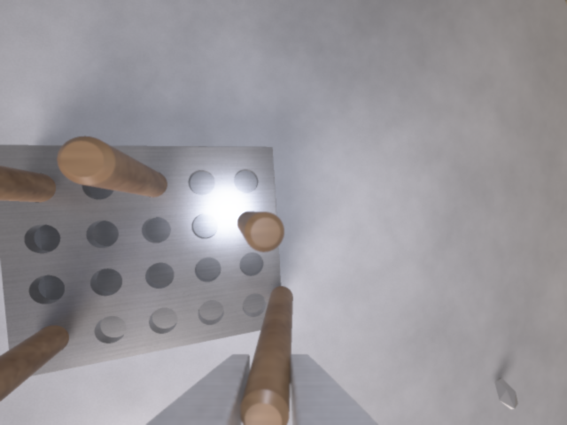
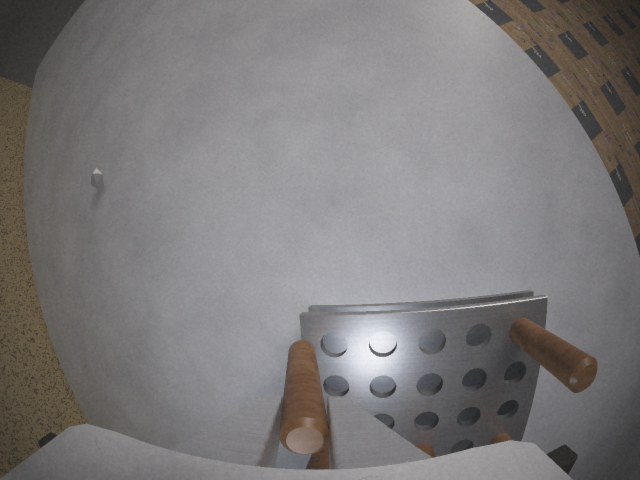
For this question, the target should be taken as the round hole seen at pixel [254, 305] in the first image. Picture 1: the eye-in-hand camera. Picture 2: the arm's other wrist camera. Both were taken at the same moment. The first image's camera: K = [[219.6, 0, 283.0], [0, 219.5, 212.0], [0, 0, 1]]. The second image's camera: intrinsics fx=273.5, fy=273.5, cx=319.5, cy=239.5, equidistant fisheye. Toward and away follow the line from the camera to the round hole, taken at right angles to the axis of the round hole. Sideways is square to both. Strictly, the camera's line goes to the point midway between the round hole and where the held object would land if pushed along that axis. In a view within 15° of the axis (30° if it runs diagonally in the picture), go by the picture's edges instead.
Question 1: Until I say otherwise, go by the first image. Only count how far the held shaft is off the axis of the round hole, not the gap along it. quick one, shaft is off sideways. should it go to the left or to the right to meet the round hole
to the left

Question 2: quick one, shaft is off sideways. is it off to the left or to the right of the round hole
to the right

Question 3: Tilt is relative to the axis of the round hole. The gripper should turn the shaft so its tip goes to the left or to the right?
So the tip goes to the left.

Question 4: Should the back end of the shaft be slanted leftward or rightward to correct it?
It should be slanted rightward.

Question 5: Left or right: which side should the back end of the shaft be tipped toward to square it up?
Right
